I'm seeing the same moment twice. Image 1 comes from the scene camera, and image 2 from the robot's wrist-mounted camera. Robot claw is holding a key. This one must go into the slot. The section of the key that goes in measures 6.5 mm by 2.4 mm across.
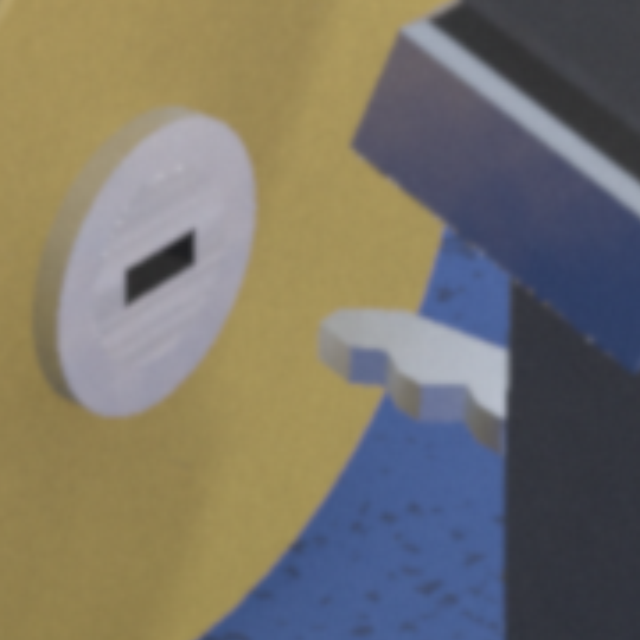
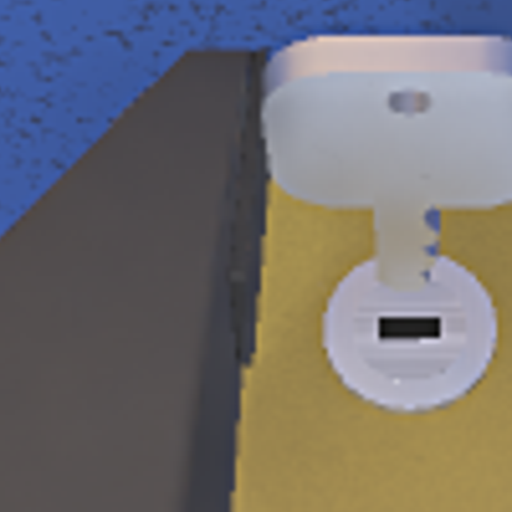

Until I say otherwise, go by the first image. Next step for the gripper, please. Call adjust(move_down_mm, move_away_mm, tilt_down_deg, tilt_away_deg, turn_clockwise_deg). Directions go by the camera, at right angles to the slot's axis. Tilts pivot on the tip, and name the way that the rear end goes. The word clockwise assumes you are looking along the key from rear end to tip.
adjust(0.0, 0.0, 0, 0, 0)
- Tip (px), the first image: (328, 334)
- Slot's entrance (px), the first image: (160, 266)
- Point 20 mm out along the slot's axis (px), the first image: (433, 375)
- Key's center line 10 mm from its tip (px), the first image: (469, 391)
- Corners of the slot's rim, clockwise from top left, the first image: (124, 268), (195, 226), (194, 264), (124, 308)
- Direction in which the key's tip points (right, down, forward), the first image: [-0.82, -0.24, 0.51]
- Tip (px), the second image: (409, 282)
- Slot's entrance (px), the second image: (410, 328)
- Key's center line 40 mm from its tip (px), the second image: (409, 87)
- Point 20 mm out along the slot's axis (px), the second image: (408, 252)
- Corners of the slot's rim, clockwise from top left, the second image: (379, 316), (441, 316), (441, 339), (379, 339)
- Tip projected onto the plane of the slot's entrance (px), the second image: (410, 328)
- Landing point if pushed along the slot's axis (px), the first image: (160, 266)
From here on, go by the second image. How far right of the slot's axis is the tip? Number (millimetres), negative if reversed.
0
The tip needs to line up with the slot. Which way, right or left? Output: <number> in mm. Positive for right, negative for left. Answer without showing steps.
0
